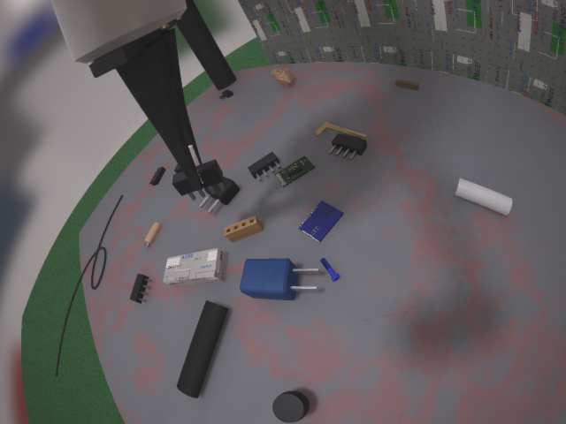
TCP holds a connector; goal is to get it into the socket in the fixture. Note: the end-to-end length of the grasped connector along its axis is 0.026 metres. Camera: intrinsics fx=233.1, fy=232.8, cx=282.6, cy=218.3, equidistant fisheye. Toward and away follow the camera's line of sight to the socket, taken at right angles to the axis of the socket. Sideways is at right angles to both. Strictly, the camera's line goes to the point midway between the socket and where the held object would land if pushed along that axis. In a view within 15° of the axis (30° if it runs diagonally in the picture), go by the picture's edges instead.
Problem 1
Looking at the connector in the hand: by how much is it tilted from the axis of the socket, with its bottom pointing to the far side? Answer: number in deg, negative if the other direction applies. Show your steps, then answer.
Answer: If it were straight, the connector would be seen about 56° from end-on
It's seen about 47° from end-on
Its back end leans 56 - 47 = 9° to the near side, so its bottom points to the far side
So: 9

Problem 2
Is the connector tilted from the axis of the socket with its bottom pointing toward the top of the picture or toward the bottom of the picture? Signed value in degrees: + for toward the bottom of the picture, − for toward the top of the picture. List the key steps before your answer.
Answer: Bottom at (208, 194)
10 mm back along its center line: (203, 186)
If it were straight, that would be at (200, 186)
The difference has a component of 1.7 px toward the top of the picture
At about 1.39 px/mm, that's 1.7 / 1.39 = 1.2 mm
Its back end leans asin(1.2 / 10) = 7° that way, so its bottom points toward the bottom of the picture
So: 7

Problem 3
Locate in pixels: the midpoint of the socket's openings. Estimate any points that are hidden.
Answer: (239, 225)

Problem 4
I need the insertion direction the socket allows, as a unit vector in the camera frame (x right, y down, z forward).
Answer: [0.37, 0.52, 0.77]

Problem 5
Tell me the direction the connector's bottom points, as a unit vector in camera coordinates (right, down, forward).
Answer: [0.17, 0.52, 0.84]

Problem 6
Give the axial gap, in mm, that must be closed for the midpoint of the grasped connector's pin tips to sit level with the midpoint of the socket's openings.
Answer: 46.4 mm

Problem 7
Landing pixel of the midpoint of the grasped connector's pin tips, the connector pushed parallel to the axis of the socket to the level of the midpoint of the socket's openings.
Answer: (239, 225)
